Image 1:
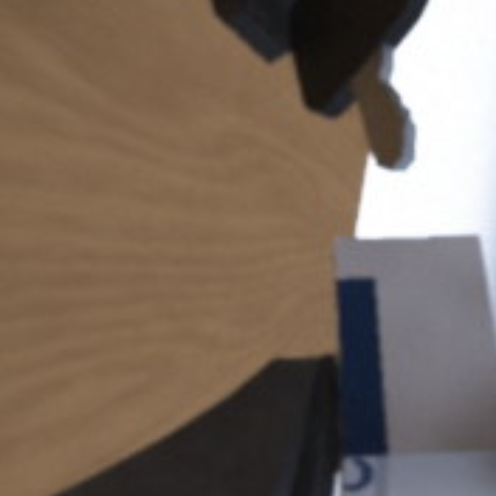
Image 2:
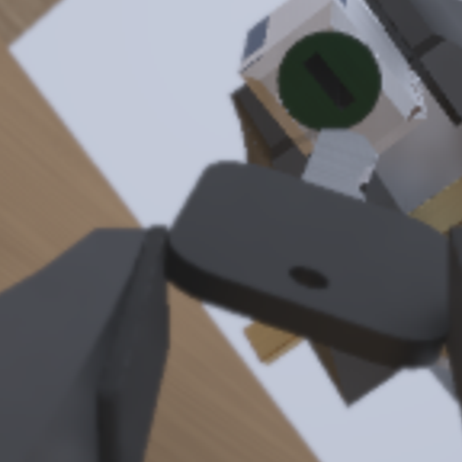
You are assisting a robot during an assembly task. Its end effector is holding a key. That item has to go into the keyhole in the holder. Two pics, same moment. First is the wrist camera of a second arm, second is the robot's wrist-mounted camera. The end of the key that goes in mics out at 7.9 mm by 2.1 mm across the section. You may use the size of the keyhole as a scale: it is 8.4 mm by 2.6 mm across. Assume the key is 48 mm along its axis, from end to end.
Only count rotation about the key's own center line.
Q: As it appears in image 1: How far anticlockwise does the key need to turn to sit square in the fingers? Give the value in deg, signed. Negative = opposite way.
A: -17

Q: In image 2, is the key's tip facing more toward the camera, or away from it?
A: Away

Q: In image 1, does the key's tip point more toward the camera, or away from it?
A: Toward
